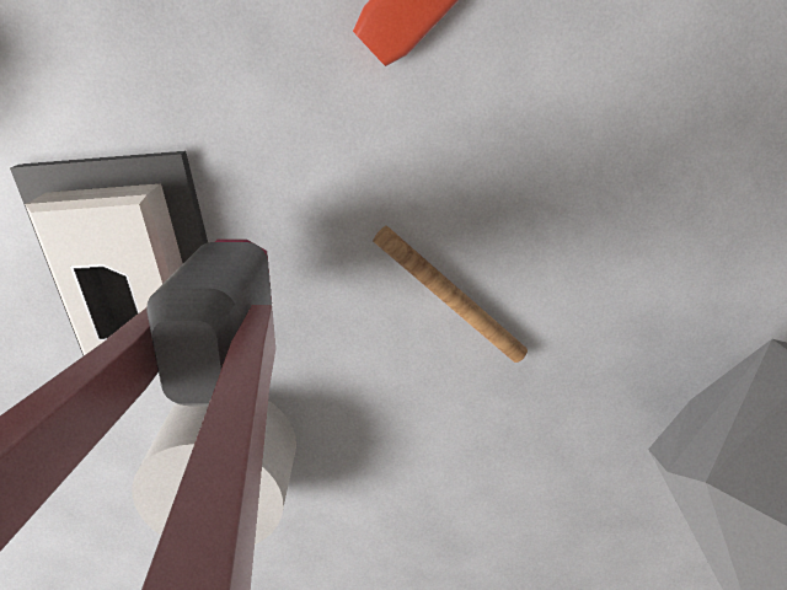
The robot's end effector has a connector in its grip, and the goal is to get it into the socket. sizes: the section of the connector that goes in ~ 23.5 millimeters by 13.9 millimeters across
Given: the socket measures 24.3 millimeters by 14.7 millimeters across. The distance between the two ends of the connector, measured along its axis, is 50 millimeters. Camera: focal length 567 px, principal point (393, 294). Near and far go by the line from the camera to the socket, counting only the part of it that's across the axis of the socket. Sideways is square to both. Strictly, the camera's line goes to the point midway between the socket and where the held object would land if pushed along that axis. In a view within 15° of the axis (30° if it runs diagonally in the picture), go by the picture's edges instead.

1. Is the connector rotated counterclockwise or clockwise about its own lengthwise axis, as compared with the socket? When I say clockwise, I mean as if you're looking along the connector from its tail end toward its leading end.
Clockwise
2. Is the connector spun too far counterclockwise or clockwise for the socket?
Clockwise
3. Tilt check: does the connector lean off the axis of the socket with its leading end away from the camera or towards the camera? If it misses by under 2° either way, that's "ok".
Away
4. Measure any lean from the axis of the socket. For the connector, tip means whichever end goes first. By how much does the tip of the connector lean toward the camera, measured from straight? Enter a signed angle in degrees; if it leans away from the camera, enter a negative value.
-3.2°
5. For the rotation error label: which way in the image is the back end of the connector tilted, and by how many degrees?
Left, 3.0°
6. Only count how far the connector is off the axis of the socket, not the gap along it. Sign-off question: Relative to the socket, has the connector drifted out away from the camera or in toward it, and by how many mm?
In toward the camera, 34 mm
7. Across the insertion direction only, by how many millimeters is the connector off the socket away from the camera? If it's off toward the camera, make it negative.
-34 mm
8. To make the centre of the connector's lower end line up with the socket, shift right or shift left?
Left
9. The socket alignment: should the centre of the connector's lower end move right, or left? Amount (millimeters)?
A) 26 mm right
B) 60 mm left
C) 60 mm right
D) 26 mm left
D
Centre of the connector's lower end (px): (246, 277)
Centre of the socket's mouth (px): (110, 303)
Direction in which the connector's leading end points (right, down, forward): [0.00, -0.39, 0.92]
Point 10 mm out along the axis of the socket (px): (95, 319)
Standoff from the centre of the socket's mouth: 1 mm
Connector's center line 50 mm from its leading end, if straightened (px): (193, 378)
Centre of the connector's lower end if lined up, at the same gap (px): (108, 304)
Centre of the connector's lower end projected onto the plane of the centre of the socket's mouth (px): (246, 275)
